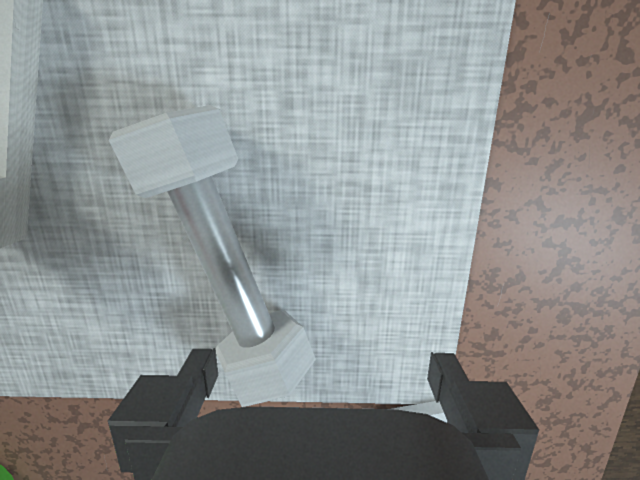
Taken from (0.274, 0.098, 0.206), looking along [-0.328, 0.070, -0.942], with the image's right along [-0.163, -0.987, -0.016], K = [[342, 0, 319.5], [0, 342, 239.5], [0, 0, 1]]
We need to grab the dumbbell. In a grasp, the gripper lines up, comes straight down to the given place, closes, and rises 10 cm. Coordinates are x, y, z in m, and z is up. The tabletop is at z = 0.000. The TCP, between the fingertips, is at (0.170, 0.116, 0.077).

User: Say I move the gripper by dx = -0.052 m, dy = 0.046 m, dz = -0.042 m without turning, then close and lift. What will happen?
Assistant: It slips out as the fingers close.

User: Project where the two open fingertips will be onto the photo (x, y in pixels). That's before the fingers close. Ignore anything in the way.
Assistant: (188, 392) and (340, 395)

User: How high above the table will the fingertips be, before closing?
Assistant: 0.035 m
